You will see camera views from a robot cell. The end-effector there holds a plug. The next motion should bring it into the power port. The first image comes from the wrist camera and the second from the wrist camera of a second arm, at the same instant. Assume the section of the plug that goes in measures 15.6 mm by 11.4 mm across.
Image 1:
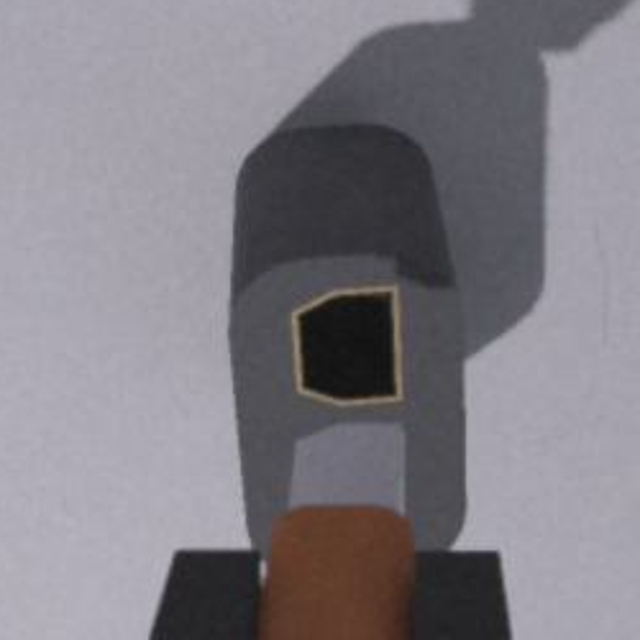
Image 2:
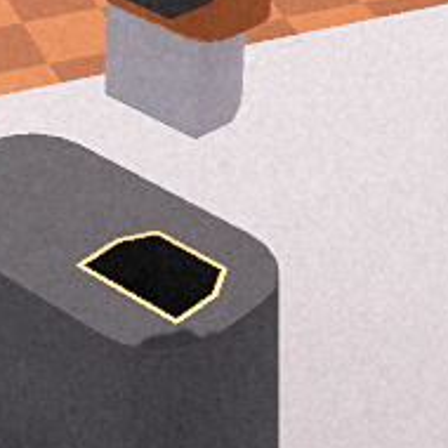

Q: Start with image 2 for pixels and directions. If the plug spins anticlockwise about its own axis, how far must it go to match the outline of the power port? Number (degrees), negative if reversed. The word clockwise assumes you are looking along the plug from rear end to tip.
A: 2
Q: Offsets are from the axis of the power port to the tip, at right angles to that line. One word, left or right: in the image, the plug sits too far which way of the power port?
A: right
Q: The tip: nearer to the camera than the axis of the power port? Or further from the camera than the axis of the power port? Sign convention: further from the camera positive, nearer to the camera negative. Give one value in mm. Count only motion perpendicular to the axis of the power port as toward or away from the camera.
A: -1.6
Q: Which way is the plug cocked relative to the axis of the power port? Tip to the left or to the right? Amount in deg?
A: 3° left
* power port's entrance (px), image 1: (347, 348)
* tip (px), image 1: (350, 479)
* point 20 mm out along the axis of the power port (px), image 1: (355, 453)
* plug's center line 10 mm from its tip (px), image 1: (345, 548)
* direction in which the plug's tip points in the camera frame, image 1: [0.00, -0.41, 0.91]
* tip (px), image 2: (179, 103)
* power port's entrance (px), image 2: (159, 271)
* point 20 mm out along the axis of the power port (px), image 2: (155, 149)
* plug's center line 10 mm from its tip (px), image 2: (182, 34)
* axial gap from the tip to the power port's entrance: 28.2 mm
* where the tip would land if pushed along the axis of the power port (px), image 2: (183, 279)
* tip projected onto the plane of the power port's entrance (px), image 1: (339, 326)
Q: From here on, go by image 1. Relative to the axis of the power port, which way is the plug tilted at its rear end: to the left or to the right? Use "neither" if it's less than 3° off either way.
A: left
